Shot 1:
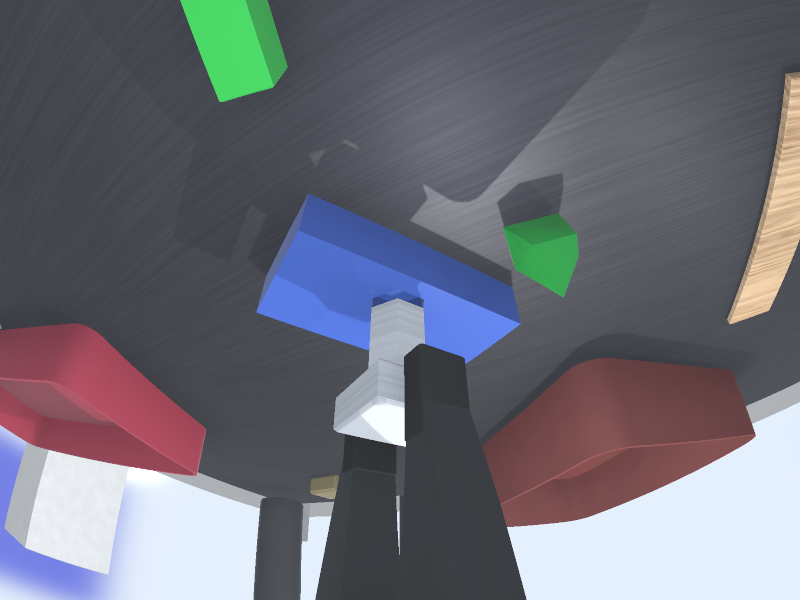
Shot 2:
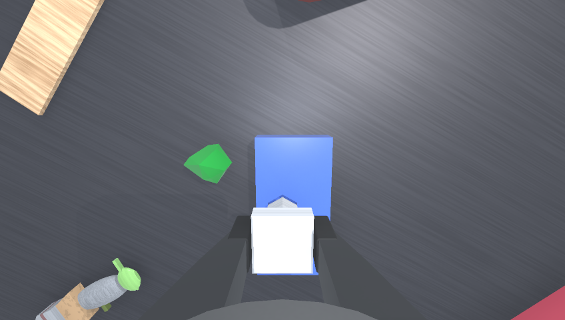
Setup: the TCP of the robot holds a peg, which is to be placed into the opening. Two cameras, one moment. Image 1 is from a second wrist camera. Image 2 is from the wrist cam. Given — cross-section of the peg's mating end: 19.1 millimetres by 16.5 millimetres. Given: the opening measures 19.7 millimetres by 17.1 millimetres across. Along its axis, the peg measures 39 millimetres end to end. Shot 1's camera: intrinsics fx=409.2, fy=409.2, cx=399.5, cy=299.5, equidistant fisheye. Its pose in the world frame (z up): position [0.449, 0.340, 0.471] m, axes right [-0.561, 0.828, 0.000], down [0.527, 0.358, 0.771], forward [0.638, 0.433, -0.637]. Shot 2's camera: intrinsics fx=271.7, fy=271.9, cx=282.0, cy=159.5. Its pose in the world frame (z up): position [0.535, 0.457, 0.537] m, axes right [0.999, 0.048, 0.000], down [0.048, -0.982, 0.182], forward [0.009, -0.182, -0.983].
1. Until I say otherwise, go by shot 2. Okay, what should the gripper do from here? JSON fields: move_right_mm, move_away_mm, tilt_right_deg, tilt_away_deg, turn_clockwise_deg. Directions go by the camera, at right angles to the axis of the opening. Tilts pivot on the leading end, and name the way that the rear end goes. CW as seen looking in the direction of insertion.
{"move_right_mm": 0.0, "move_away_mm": 0.0, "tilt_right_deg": 0, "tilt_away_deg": 0, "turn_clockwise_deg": 0}

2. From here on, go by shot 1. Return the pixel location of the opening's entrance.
(397, 308)

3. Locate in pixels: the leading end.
(397, 317)

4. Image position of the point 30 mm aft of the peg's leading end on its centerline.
(396, 400)

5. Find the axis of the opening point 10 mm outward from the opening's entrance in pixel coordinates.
(397, 333)

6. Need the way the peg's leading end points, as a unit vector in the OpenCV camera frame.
[0.00, -0.77, 0.64]

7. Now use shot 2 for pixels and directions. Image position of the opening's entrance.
(282, 210)

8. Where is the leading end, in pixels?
(282, 213)

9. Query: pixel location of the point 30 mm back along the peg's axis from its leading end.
(282, 237)

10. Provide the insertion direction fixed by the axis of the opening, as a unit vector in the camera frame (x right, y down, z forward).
[0.00, -0.18, 0.98]

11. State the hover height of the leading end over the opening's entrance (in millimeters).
4 mm

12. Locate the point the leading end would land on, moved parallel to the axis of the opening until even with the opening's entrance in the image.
(282, 210)

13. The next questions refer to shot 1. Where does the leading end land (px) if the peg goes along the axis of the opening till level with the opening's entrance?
(397, 308)

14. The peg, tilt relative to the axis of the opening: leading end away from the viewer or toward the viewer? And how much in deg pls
0°
